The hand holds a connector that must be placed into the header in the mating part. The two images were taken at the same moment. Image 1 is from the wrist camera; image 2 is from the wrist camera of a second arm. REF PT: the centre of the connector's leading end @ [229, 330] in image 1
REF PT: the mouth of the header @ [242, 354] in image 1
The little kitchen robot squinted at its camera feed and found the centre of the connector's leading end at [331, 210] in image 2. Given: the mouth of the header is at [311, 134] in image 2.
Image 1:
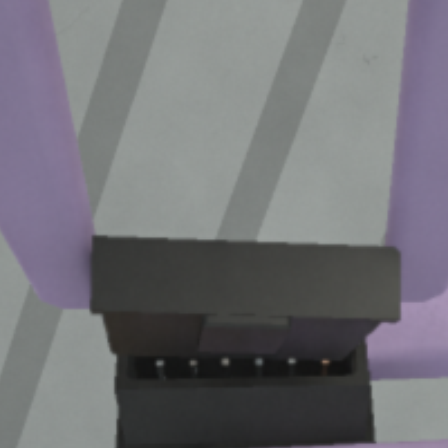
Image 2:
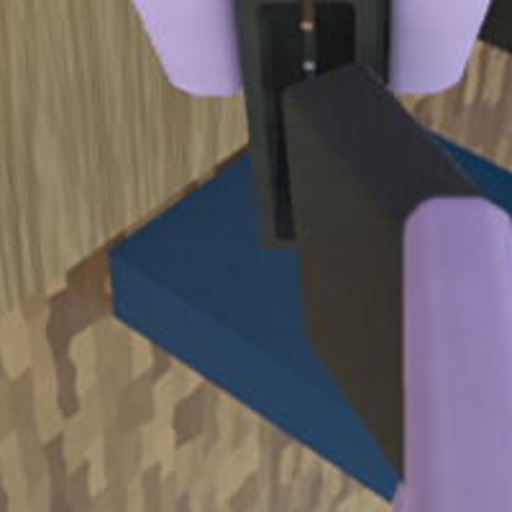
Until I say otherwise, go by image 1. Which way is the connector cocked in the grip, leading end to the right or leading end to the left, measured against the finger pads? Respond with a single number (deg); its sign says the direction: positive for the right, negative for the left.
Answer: -6
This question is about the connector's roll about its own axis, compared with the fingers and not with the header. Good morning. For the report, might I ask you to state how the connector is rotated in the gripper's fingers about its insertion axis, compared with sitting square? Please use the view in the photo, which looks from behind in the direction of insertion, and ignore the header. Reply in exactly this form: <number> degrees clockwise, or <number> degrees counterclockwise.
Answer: 2 degrees clockwise
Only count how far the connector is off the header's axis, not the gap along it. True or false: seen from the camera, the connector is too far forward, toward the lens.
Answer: True
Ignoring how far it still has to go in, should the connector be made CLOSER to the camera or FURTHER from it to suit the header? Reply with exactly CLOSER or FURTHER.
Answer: FURTHER
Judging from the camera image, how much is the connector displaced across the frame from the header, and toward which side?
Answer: 1 mm toward the left
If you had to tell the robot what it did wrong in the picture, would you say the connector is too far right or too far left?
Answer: I'd say it's too far left.
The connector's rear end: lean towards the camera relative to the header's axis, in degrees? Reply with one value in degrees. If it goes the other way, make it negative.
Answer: 29
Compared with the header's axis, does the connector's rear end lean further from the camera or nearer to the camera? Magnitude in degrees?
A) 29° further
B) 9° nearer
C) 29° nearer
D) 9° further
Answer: C
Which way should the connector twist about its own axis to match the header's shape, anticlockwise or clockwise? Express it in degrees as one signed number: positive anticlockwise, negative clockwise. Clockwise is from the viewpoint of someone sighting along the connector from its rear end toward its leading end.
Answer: 0
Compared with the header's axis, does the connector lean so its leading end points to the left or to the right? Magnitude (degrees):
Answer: Left, 5°
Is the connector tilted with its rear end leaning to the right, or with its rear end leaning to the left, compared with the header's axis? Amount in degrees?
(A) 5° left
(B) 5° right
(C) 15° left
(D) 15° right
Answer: B
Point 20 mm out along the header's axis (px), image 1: [235, 244]
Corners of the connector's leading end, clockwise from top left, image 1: [111, 299], [344, 306], [344, 361], [109, 355]
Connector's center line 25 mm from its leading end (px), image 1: [245, 285]
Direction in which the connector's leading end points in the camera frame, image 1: [-0.12, 0.10, 0.99]
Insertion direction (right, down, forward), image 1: [0.00, 0.56, 0.83]
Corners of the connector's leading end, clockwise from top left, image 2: [279, 87], [363, 55], [372, 309], [303, 340]
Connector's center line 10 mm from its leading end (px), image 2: [395, 295]
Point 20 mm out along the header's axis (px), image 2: [307, 347]
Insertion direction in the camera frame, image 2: [0.00, -0.79, 0.61]
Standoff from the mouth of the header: 7 mm
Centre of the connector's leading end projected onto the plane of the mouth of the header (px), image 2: [331, 144]
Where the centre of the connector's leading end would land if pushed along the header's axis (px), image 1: [231, 364]
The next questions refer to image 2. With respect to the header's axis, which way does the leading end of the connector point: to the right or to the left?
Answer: Left
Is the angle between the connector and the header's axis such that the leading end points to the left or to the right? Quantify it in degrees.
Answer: Left, 28°
